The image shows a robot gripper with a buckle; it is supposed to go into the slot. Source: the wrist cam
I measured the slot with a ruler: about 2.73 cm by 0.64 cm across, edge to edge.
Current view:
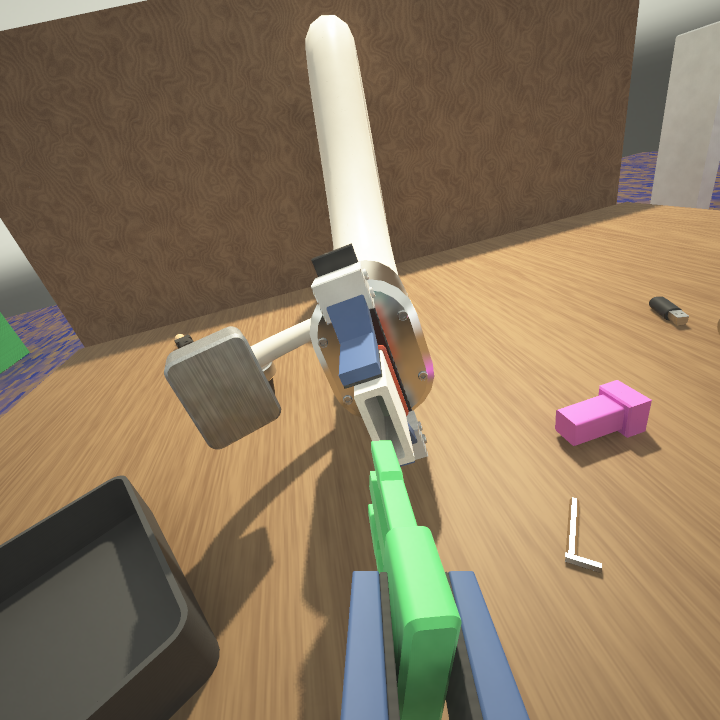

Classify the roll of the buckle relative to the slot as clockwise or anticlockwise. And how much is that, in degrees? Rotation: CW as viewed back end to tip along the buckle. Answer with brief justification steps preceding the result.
Across its tip, its midline runs from [369, 477] to [388, 476]
Matched to the slot, that would run from [369, 480] to [388, 473]
So it's rolled about 22° clockwise
=> 22° clockwise
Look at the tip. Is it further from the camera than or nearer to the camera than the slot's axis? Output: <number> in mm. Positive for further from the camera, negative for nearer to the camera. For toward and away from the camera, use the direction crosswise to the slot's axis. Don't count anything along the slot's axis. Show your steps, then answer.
Tip at [379, 477], slot at [385, 429]
Gap along the axis ≈ 28.2 mm
Pushed straight in, it lands at [375, 418]
Its miss has a component of 11.9 px nearer to the camera
Scale that way ≈ 2.46 px/mm
Offset = 11.9 / 2.46 = 4.8 mm
=> -4.8
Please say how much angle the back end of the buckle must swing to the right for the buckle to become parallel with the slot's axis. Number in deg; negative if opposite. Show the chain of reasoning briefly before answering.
Tip at [379, 477]
30 mm back along its center line: [403, 585]
If it were straight, that would be at [386, 587]
The difference has a component of 16.7 px to the right
At about 5.18 px/mm, that's 16.7 / 5.18 = 3.2 mm
Its back end leans asin(3.2 / 30) = 6° that way, so its tip points to the left
=> -6
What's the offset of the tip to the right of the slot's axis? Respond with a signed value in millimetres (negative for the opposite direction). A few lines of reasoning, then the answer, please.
Tip at [379, 477], slot at [385, 429]
Gap along the axis ≈ 28.2 mm
Pushed straight in, it lands at [375, 418]
Its miss has a component of 9.3 px to the left
Scale that way ≈ 2.93 px/mm
Offset = 9.3 / 2.93 = 3.2 mm
=> -3.2
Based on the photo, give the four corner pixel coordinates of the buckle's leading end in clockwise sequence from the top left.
[371, 441], [391, 440], [386, 510], [367, 511]
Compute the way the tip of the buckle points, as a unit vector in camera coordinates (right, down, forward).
[-0.10, -0.38, 0.92]
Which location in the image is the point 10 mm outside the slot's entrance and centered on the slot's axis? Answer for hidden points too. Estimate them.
[387, 448]
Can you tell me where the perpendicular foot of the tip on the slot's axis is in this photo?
[392, 490]
